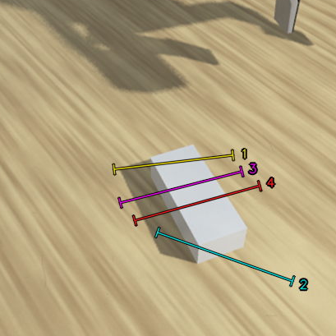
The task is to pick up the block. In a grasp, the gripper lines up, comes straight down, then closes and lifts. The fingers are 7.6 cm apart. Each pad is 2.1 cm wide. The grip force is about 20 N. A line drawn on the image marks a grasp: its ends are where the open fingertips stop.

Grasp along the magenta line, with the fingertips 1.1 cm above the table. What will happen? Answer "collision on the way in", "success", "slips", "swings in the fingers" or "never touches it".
success
